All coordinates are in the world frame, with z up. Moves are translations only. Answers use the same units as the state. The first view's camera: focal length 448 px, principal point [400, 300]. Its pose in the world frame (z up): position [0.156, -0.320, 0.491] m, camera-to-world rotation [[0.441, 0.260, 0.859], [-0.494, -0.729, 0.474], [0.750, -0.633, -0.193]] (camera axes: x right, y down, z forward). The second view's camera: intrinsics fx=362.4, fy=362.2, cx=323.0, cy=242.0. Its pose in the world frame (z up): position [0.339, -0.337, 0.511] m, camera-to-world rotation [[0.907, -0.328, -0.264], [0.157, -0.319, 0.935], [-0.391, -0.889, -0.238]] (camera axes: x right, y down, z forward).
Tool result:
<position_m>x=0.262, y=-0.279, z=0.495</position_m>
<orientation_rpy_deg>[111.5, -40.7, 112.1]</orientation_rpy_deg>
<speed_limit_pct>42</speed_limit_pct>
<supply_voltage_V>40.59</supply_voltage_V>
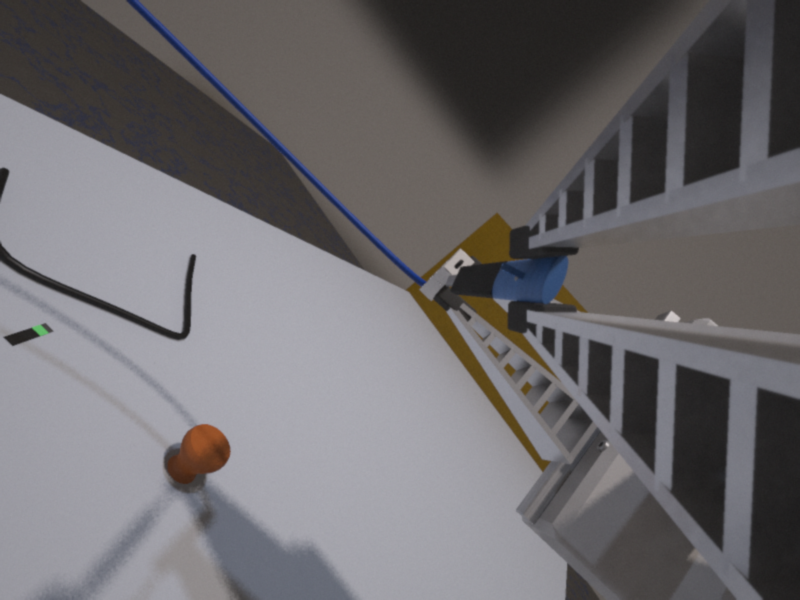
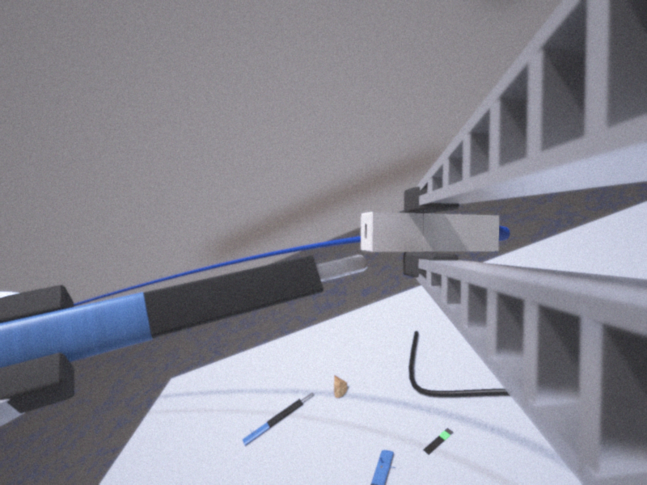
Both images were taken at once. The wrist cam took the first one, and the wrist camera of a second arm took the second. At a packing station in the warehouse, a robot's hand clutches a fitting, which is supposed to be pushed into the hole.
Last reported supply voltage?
40.59 V

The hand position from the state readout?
x=0.262, y=-0.279, z=0.495

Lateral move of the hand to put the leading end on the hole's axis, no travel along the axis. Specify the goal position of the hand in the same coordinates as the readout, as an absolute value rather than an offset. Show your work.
Now at x=0.262, y=-0.279, z=0.495
Move by x=0.002, y=0.004, z=0.008
x: 0.262 + 0.002 = 0.264
y: -0.279 + 0.004 = -0.275
z: 0.495 + 0.008 = 0.503
Answer: x=0.264, y=-0.275, z=0.503
